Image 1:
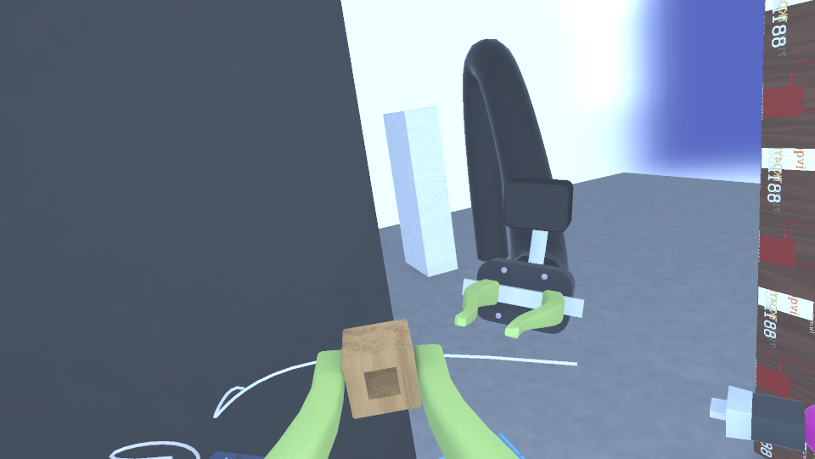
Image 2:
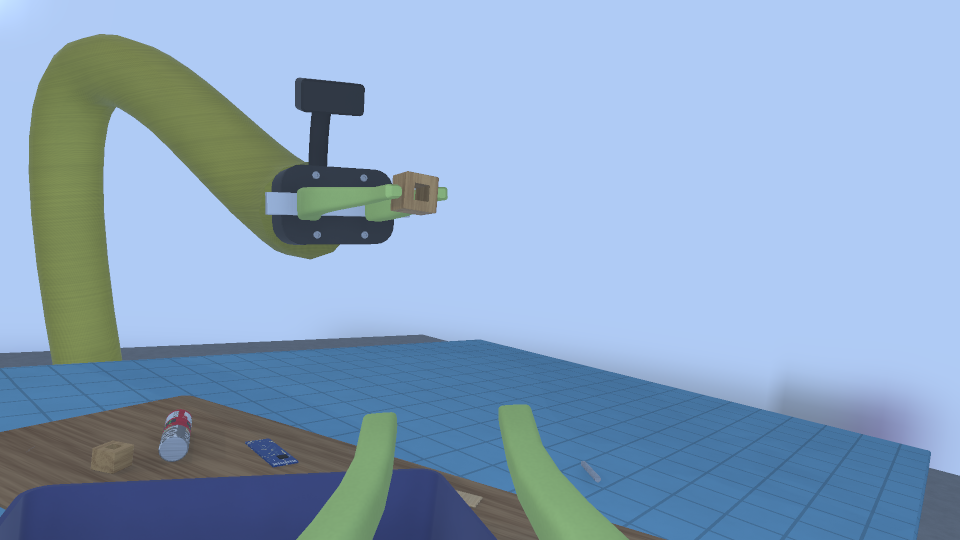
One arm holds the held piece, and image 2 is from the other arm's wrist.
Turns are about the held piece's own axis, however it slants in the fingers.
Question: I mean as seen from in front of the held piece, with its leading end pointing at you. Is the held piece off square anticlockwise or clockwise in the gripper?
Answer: clockwise
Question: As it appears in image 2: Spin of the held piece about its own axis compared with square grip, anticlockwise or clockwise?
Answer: clockwise
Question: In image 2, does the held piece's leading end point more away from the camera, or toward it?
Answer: toward
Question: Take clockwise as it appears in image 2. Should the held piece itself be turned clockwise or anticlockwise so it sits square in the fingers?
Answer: anticlockwise
